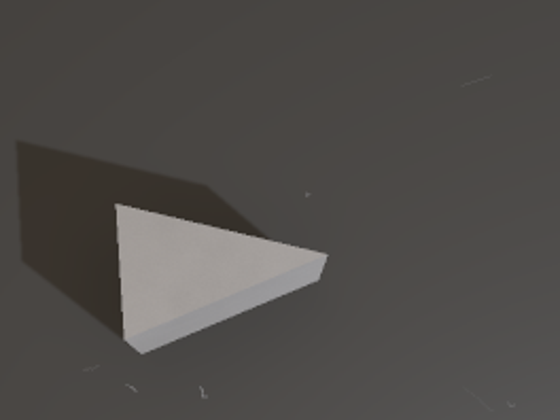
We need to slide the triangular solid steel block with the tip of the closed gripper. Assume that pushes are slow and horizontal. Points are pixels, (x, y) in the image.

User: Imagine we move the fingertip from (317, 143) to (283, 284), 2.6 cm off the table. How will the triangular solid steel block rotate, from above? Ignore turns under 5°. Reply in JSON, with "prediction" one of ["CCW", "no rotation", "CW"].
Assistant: {"prediction": "CW"}

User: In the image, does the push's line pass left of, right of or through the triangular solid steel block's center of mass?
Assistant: Right of it

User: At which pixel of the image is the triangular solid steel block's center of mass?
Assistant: (194, 278)

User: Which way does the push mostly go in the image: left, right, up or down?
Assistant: down
